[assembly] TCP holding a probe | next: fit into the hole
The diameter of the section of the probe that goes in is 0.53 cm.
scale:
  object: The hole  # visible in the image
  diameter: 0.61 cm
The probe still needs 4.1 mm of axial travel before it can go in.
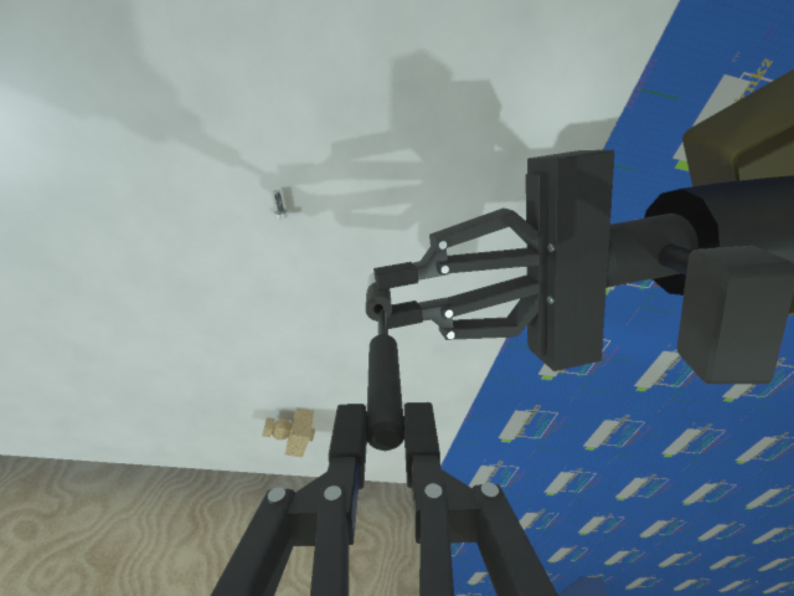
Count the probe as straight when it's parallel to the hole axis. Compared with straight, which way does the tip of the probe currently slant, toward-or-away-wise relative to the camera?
Toward the camera
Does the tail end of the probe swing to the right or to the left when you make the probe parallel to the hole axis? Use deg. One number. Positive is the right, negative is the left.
0
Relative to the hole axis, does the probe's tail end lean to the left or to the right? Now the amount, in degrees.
0°
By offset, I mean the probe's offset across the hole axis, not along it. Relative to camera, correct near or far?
Far
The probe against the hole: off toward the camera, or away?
toward the camera
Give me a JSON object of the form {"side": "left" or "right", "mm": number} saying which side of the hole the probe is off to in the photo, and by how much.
{"side": "right", "mm": 2.2}
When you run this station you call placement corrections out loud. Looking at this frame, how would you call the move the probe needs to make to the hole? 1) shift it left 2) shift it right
1
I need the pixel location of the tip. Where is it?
(382, 309)
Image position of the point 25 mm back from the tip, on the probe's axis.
(383, 331)
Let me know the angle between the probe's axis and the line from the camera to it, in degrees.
28
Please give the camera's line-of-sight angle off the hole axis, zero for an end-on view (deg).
22
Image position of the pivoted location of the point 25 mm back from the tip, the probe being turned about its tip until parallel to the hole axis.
(383, 327)
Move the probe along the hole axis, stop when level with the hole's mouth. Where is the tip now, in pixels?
(382, 306)
